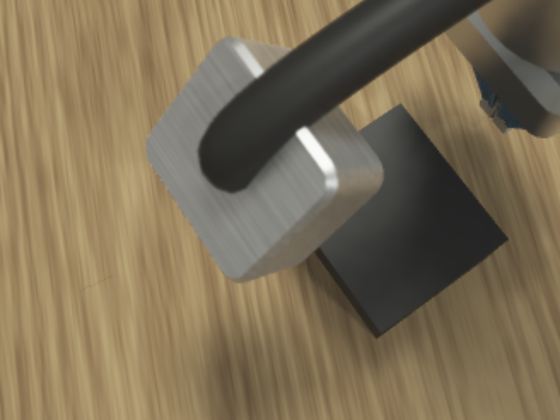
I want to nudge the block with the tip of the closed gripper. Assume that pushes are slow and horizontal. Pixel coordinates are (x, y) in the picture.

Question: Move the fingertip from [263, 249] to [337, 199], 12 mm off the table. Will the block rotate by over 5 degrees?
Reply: Yes.
